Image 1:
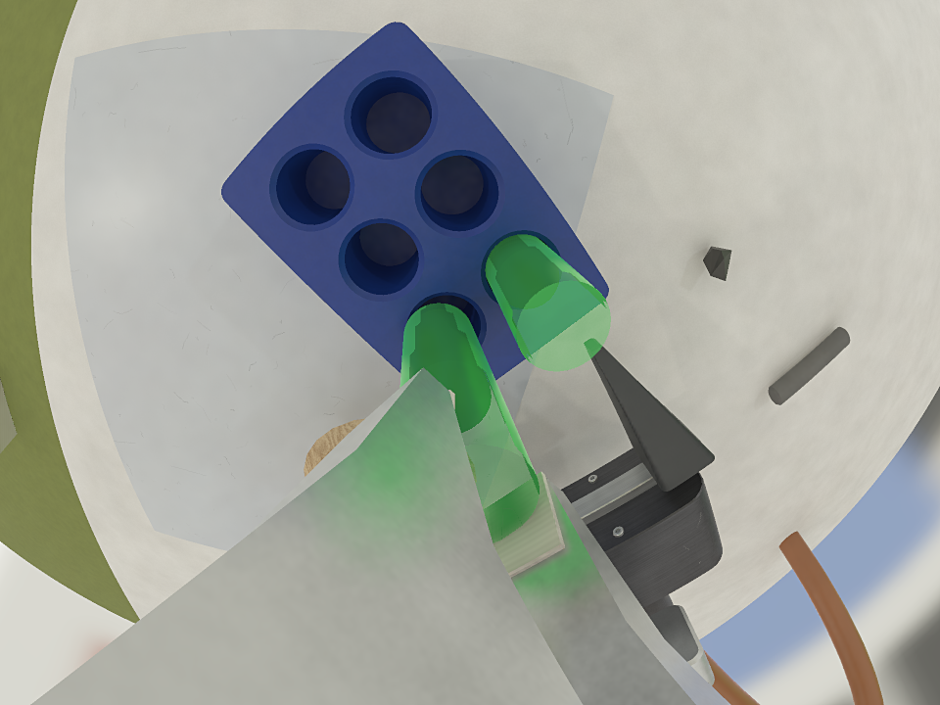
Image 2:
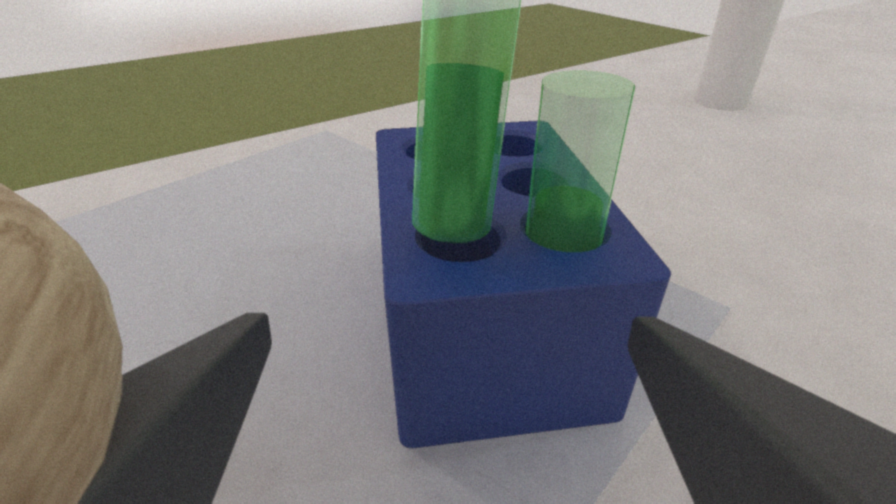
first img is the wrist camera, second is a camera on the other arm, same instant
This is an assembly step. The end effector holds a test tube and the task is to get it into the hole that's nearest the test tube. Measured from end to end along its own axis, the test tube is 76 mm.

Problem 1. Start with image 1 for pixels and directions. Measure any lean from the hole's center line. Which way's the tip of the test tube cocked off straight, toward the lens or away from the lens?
Away
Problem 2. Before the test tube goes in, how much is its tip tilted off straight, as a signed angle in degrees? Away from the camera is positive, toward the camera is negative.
+7°
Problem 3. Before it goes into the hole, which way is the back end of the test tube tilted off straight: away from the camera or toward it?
The back end is tilted 7° toward the camera.
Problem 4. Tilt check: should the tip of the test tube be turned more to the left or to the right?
right
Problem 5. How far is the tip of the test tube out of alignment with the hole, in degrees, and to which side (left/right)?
2 degrees, left
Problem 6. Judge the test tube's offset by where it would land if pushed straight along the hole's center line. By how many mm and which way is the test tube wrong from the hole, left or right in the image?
2.8 mm left
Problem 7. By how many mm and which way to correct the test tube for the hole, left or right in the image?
2.8 mm right
